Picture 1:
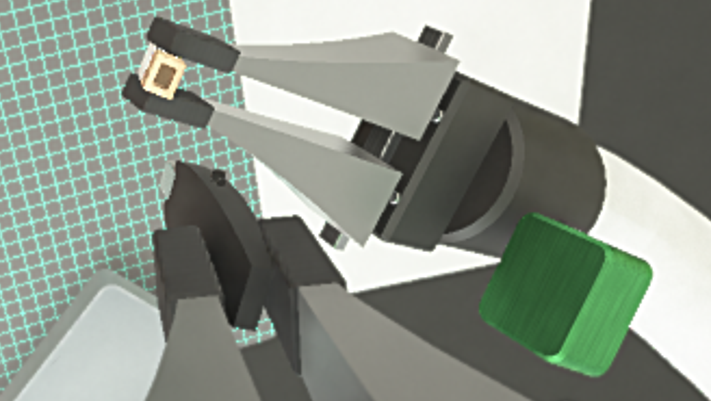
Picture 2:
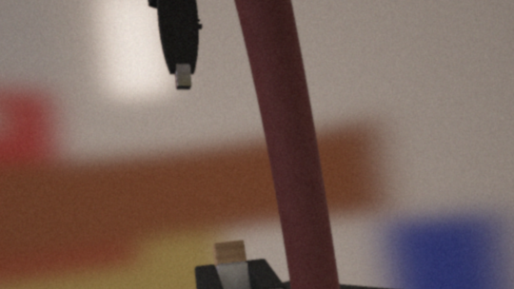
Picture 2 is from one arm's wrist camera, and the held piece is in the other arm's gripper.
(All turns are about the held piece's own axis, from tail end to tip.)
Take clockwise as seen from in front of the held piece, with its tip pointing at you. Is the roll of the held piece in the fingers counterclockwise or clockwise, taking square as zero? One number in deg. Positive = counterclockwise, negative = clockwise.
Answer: 20
